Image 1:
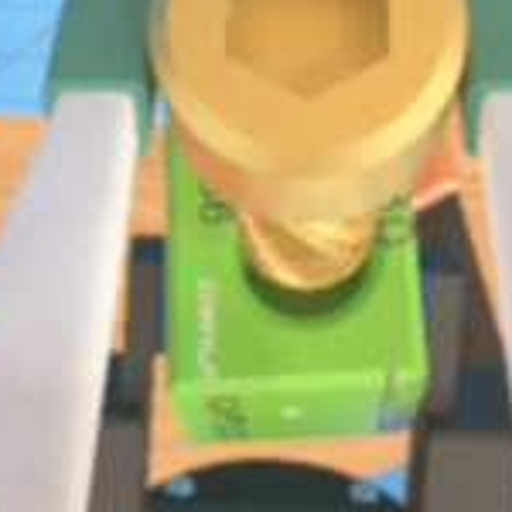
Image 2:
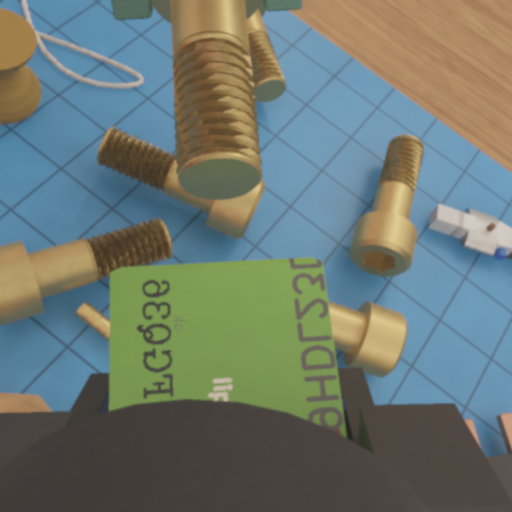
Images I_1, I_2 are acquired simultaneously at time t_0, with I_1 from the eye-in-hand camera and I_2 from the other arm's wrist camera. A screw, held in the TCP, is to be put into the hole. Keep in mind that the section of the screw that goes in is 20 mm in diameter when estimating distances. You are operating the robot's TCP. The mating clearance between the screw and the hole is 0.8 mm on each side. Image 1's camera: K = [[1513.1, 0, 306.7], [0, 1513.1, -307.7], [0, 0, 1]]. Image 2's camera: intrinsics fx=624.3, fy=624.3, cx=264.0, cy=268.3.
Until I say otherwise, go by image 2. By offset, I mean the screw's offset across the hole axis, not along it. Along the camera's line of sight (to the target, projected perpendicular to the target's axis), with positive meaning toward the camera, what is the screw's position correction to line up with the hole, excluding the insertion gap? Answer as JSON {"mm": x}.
{"mm": -3}

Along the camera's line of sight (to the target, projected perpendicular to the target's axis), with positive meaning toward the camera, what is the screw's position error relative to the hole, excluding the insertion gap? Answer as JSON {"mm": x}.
{"mm": 3}

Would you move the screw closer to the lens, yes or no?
No
